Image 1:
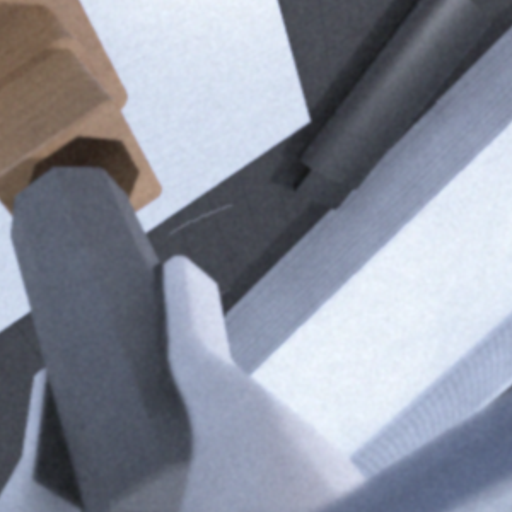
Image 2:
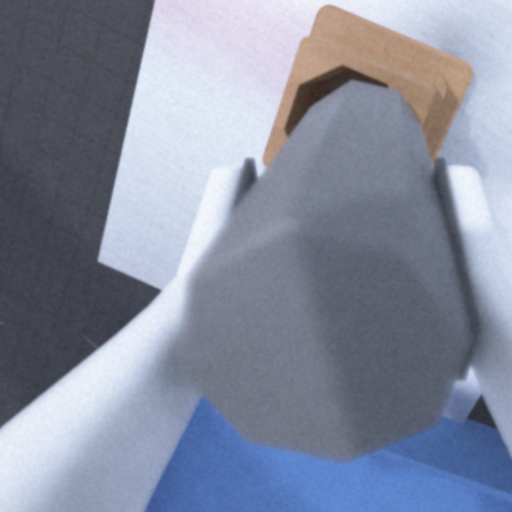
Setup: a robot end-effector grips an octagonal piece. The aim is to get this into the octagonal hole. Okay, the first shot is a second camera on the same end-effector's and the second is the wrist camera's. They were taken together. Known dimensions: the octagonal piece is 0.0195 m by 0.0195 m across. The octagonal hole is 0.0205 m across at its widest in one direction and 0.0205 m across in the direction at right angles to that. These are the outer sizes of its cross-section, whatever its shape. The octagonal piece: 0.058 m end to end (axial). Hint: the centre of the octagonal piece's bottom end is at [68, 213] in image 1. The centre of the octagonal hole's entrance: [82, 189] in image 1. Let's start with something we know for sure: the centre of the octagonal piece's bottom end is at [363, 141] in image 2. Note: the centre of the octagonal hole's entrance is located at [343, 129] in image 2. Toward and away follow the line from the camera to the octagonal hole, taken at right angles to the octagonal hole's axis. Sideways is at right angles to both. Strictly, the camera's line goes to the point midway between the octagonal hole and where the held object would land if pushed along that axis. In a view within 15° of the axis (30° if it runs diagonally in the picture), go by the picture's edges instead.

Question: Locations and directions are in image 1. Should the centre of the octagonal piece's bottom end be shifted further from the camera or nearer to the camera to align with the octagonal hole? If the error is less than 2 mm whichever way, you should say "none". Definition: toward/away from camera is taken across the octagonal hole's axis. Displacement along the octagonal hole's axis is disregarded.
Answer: none
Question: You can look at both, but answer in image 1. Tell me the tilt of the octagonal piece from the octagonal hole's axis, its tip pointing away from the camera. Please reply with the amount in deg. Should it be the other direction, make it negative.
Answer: +3
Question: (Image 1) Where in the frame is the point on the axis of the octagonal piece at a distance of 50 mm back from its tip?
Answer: [159, 455]
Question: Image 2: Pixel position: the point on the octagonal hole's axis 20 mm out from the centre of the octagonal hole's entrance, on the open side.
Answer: [316, 148]
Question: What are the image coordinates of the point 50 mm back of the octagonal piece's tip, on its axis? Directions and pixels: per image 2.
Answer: [331, 296]
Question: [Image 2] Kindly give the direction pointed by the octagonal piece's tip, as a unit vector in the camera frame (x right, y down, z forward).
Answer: [0.07, -0.42, 0.91]
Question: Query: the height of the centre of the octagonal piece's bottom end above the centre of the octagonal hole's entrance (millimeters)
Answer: 3 mm
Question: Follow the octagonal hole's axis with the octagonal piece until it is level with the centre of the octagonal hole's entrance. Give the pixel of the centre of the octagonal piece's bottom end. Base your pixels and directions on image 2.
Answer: [365, 139]
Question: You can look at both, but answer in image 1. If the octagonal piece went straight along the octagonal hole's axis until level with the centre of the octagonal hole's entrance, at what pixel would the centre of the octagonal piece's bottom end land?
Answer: [61, 203]
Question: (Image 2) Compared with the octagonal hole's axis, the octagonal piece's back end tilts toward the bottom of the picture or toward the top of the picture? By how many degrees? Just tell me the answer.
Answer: Down, 6 deg
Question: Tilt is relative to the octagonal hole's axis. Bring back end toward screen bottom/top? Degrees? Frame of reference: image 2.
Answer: Toward screen top, 6°
